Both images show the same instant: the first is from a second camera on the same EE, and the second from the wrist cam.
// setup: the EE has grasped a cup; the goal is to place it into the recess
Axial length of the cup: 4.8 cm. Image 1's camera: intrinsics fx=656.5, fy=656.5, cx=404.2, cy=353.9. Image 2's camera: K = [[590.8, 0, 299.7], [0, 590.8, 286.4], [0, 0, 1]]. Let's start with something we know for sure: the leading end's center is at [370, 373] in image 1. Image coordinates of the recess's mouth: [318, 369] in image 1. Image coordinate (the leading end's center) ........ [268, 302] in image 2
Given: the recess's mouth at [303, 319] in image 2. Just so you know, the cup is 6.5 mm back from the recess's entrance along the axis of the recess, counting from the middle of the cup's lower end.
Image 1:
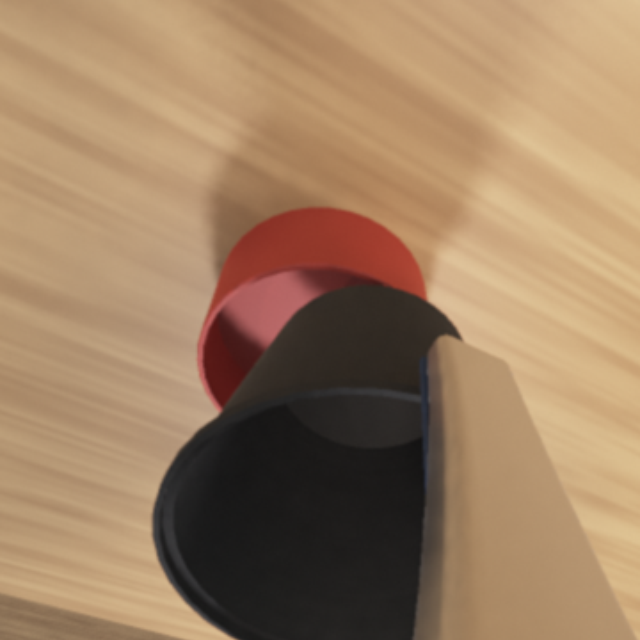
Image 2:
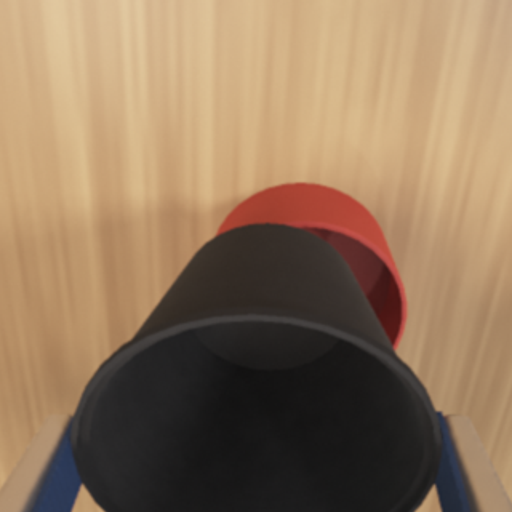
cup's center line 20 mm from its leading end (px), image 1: [367, 433]
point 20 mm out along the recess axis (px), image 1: [314, 430]
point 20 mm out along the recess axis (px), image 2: [306, 365]
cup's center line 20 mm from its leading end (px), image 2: [265, 356]
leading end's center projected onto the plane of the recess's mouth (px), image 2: [269, 289]
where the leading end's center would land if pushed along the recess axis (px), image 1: [370, 355]

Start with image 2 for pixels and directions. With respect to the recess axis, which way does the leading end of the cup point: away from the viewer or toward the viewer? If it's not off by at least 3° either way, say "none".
toward

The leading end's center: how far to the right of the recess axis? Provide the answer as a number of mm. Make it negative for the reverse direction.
-8.3

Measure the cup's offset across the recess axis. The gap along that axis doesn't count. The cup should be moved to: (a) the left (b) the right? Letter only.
b

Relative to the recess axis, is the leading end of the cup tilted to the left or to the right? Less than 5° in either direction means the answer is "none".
none

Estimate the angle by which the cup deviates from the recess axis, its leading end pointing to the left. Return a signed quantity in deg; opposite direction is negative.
-1

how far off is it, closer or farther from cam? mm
closer, 8.9 mm

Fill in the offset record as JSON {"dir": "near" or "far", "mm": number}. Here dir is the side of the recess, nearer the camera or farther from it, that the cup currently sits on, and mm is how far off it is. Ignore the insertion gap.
{"dir": "near", "mm": 8.9}

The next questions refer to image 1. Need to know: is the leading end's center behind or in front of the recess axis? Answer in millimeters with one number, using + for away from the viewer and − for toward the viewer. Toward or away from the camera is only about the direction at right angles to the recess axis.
-4.3
